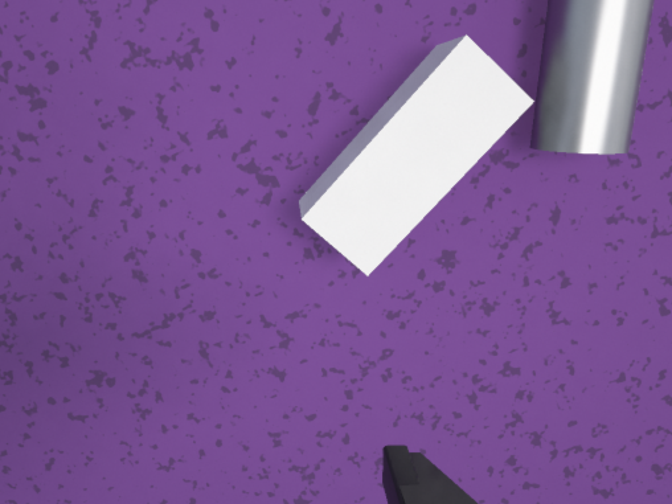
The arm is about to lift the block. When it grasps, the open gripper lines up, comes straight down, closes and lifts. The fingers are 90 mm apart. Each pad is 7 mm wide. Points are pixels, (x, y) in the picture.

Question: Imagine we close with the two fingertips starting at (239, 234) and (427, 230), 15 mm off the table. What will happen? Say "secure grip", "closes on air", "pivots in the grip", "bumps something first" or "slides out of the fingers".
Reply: slides out of the fingers
